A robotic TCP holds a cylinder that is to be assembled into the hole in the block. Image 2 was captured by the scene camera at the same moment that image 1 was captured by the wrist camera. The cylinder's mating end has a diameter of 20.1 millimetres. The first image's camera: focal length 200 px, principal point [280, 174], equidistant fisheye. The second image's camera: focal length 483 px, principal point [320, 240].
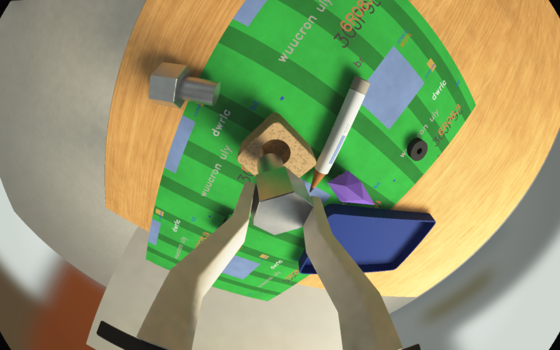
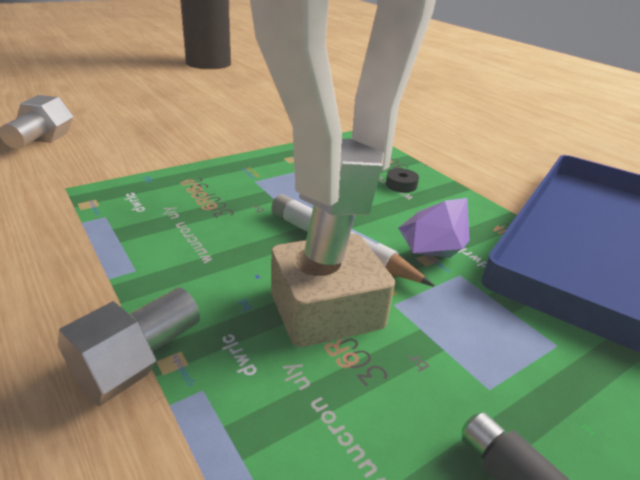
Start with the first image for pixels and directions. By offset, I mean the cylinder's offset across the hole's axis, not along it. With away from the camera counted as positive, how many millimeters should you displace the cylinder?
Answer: -5.0 mm
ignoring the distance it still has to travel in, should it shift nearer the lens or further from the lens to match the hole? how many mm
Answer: nearer the lens, 5.0 mm
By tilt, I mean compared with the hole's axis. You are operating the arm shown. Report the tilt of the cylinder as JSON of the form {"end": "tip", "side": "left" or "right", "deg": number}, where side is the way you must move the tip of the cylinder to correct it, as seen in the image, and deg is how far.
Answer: {"end": "tip", "side": "right", "deg": 9}
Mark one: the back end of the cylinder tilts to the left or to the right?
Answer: right
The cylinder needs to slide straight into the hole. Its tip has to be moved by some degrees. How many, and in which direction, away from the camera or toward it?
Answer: 4 degrees, away from the camera.
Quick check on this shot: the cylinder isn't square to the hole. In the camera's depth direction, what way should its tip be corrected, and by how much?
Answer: Away from the camera, 4°
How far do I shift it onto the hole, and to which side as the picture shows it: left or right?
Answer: 4.7 mm to the right
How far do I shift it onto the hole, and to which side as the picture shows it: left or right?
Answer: 4.7 mm to the right
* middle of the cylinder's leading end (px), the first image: [269, 164]
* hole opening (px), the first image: [275, 153]
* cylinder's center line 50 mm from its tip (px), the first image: [282, 211]
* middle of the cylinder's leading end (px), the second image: [324, 253]
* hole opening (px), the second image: [317, 261]
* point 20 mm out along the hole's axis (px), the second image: [320, 228]
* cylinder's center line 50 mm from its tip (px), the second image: [346, 156]
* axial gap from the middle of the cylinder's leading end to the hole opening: 9.5 mm
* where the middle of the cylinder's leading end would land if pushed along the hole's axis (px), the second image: [323, 269]
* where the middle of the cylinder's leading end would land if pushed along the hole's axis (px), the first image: [269, 158]
